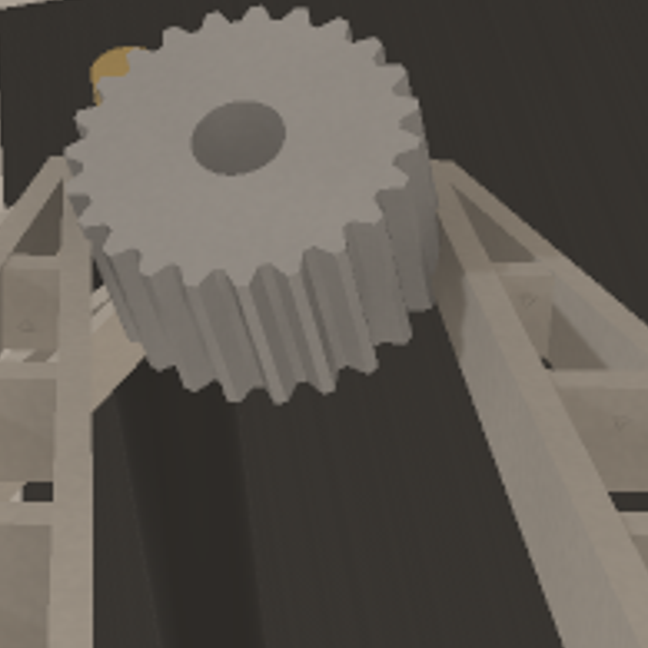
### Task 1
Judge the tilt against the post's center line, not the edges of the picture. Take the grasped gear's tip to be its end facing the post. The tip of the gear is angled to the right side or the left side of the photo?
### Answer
It is angled to the right side.
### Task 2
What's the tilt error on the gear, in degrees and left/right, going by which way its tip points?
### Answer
8° right
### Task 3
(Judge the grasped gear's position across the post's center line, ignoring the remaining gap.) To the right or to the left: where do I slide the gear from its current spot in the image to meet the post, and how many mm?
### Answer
To the left, 12 mm
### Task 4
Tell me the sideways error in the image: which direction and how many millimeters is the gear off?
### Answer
Right, 12 mm
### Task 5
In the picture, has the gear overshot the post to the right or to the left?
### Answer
It has overshot to the right.
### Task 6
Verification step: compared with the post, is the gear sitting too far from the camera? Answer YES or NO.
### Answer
NO
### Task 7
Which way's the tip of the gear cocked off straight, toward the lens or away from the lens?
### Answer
Away
